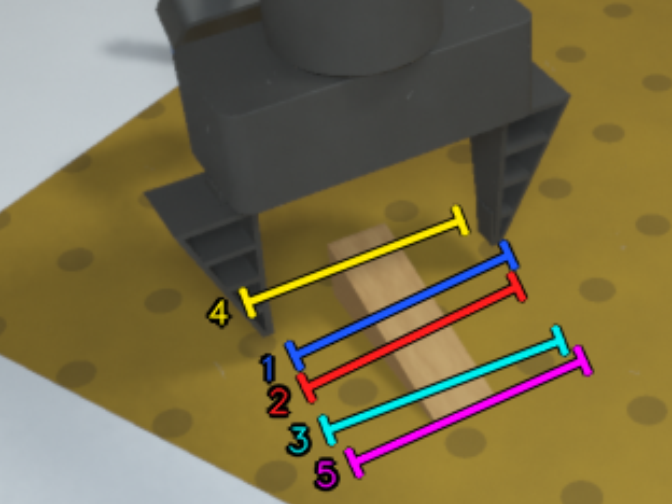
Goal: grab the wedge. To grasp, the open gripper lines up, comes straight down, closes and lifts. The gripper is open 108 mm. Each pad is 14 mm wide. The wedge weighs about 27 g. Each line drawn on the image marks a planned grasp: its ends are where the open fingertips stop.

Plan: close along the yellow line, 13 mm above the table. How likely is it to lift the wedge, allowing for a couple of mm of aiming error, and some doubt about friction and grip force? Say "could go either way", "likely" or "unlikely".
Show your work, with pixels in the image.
Open fingertips: (247, 302) and (460, 220)
Way in: clear.
The fingers overlap it by 17 mm from their tips.
Width at the pads: 28 mm
Once gripped, the pads press on it head-on.
Weight: about 27 g
Center of mass: (395, 311), 34 mm horizontally from the middle of where it's gripped
The pads can hold that.
Answer: likely
